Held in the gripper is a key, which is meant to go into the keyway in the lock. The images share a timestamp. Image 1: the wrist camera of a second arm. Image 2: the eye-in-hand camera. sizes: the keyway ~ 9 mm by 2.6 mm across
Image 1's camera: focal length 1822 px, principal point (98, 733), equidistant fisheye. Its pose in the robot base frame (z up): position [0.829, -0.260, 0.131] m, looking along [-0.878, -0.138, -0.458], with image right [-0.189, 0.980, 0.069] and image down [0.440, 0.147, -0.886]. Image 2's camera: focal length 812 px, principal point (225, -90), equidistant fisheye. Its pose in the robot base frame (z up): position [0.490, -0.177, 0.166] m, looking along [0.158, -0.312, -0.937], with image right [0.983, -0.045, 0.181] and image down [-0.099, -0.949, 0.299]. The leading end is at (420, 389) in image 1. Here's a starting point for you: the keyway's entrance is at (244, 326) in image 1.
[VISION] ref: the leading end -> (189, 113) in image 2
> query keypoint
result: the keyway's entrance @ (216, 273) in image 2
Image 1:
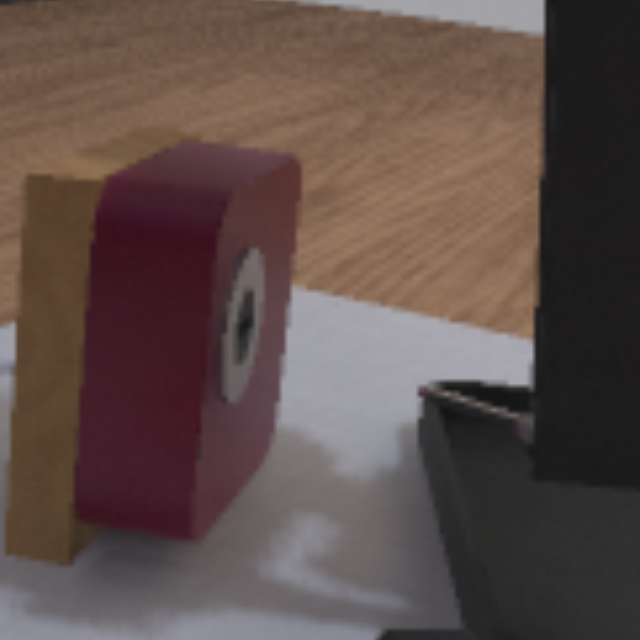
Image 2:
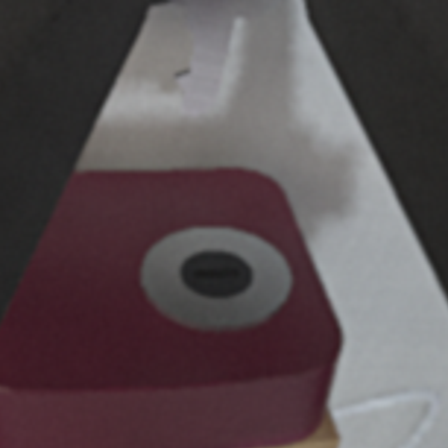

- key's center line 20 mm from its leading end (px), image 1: (522, 423)
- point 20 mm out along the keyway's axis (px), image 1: (351, 343)
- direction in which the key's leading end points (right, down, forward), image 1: [-0.88, -0.35, 0.32]
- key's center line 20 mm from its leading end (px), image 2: (211, 10)
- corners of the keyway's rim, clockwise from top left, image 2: (192, 270), (238, 267), (240, 276), (194, 279)
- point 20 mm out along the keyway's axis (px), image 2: (224, 194)
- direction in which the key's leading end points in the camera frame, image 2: [-0.21, 0.97, 0.16]
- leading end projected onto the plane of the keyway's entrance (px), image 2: (180, 249)
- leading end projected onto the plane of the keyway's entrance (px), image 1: (247, 360)

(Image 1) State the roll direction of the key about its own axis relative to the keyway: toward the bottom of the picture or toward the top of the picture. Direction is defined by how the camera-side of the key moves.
up

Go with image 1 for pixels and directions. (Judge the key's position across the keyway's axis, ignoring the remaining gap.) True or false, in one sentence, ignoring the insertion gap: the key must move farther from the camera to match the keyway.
False, it must not move farther from the camera.

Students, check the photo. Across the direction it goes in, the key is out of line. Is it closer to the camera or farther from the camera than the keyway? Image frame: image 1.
Farther

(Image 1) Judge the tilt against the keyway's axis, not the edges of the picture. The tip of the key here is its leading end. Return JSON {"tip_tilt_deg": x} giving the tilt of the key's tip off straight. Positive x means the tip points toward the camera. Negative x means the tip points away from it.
{"tip_tilt_deg": -7}

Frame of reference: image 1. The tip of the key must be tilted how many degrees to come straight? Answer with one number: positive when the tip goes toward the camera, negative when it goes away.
+7°

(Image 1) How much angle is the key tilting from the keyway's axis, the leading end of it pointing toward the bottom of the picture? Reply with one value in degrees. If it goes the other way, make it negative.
-8
